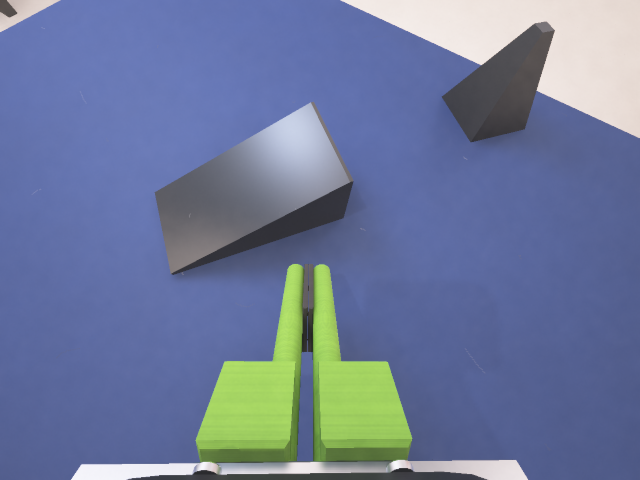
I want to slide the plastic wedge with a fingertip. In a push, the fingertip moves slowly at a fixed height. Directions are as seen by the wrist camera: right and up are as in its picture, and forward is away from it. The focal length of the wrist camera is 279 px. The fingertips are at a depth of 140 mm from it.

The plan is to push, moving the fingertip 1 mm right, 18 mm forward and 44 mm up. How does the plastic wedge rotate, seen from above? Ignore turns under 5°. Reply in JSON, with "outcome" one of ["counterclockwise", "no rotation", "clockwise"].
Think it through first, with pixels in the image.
The push goes from (308, 282) to (312, 200).
In the image, it goes mostly up.
The center of mass is at (270, 187). Projected to the push's height, it's at (268, 175).
The push's line passes right of the center of mass.
Pushing up, right of the center of mass, turns it counterclockwise.
Answer: {"outcome": "counterclockwise"}

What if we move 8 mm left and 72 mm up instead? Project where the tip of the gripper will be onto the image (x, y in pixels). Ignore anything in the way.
(292, 139)

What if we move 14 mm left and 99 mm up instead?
(281, 85)

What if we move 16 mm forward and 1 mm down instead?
(309, 280)

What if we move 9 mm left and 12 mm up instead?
(291, 258)
